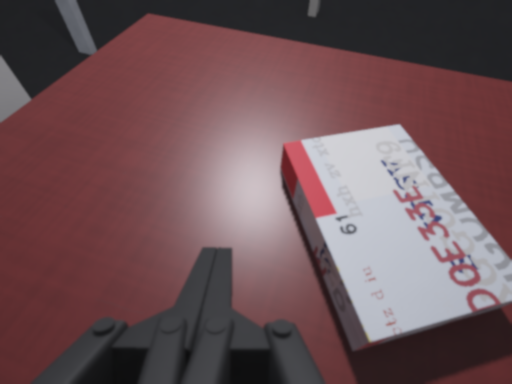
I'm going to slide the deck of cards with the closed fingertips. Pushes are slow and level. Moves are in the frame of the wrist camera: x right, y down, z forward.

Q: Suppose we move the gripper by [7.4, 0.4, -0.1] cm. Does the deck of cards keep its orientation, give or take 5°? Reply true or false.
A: false
